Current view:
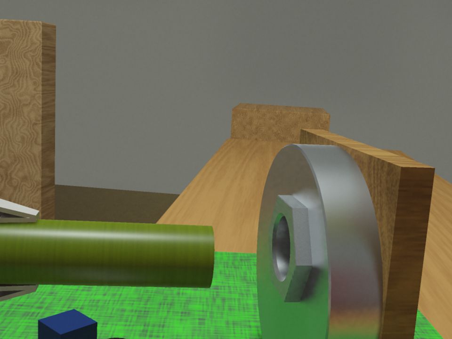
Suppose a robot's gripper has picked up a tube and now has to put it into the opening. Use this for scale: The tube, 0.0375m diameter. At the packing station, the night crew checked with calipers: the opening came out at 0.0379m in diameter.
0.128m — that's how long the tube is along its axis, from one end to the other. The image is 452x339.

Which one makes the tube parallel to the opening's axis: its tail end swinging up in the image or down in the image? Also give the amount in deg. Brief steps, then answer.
Tip at (210, 256)
50 mm back along its center line: (126, 254)
If it were straight, that would be at (126, 256)
The difference has a component of 2.1 px up in the image
At about 1.71 px/mm, that's 2.1 / 1.71 = 1.2 mm
Its tail end leans asin(1.2 / 50) = 1° that way, so its tip points down in the image
So: Down, 1 deg

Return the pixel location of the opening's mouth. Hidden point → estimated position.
(280, 246)

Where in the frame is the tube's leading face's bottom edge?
(209, 288)

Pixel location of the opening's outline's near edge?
(289, 246)

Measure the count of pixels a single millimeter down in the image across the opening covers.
1.6

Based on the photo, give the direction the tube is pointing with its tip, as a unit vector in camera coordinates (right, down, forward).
[0.99, 0.05, 0.15]

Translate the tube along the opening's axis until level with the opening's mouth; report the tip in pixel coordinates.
(279, 256)
